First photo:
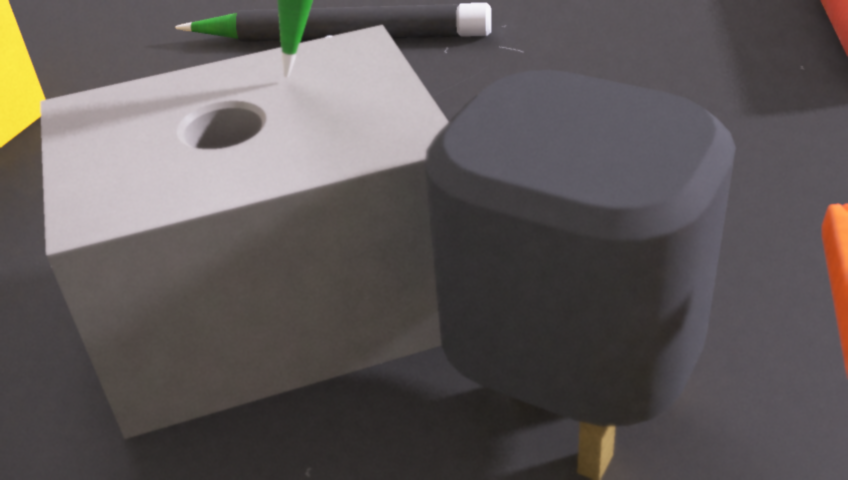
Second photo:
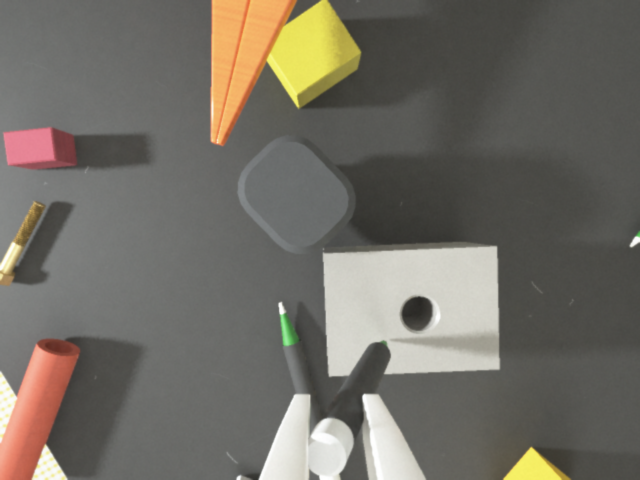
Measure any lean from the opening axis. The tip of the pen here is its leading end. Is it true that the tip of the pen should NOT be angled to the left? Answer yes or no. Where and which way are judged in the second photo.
no

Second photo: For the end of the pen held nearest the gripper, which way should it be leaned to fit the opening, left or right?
right

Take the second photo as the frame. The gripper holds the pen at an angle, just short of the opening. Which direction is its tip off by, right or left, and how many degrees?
Right, 16 degrees

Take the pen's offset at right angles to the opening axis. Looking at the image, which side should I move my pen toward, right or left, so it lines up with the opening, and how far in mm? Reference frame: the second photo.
Right, 14.2 mm

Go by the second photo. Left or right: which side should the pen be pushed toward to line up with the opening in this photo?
right

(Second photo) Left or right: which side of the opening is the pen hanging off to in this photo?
left

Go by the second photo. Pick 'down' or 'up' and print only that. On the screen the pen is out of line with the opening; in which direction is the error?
down

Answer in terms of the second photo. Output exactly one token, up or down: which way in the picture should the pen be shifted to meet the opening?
up
